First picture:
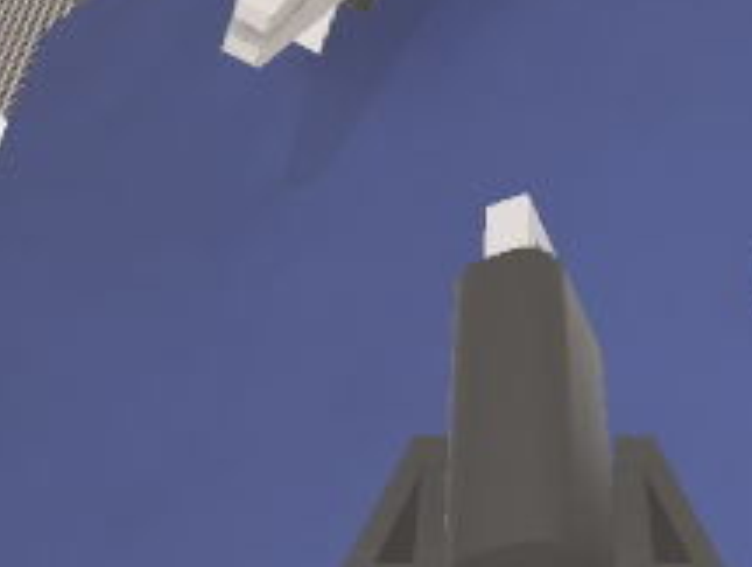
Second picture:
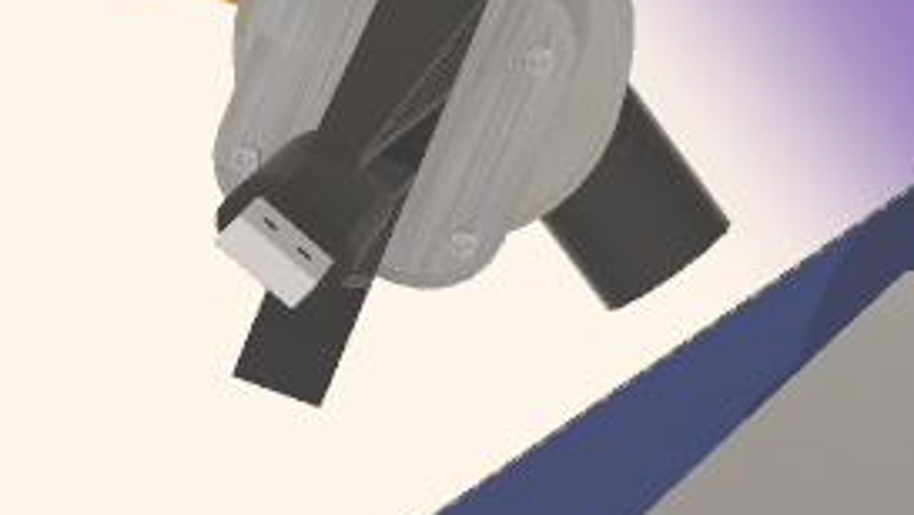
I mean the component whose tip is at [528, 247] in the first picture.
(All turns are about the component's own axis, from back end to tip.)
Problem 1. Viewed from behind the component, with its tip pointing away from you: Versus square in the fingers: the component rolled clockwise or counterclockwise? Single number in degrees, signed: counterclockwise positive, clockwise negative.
21

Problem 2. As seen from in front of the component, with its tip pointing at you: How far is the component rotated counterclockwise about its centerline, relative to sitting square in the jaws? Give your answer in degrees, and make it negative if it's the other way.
-21

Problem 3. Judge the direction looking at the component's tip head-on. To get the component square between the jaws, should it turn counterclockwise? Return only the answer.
Yes
